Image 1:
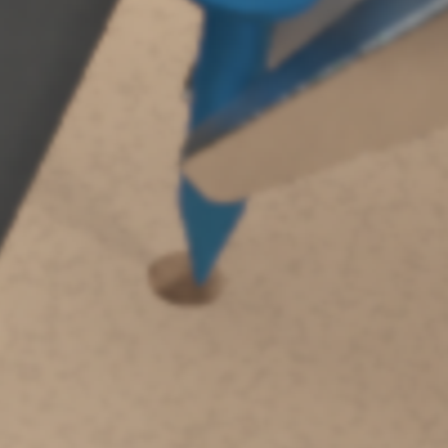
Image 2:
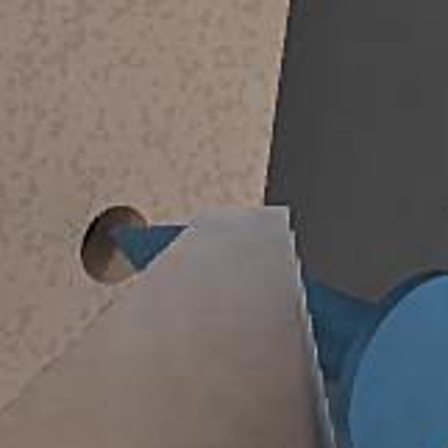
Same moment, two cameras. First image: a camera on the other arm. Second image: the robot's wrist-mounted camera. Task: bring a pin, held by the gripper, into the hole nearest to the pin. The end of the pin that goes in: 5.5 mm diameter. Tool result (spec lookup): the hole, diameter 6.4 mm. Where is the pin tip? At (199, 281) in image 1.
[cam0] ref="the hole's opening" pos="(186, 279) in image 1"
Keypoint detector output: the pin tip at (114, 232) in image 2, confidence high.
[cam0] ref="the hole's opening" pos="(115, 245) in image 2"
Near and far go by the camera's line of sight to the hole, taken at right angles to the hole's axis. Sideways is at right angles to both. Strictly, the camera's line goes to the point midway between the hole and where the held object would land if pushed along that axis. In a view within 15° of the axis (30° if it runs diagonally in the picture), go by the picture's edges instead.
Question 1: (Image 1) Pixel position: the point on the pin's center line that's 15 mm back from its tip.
(221, 133)
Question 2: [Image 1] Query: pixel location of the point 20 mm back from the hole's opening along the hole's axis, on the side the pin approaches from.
(214, 78)
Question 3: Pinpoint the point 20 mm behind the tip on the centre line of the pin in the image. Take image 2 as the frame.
(291, 316)
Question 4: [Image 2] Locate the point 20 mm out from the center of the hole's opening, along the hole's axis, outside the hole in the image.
(287, 332)
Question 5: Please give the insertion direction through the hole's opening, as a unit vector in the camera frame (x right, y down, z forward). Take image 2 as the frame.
[-0.71, -0.27, 0.65]
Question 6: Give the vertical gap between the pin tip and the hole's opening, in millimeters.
1.6
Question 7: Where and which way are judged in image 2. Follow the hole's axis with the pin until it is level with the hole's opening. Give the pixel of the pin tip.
(102, 226)
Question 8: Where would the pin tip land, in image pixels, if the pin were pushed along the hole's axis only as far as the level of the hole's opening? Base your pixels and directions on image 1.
(197, 297)
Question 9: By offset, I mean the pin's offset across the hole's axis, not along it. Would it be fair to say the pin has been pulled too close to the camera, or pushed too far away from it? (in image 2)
pulled
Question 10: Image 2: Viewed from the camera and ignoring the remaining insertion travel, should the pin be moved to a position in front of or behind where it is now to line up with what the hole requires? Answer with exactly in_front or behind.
behind
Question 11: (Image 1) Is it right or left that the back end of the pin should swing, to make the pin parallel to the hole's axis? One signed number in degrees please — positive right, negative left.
0
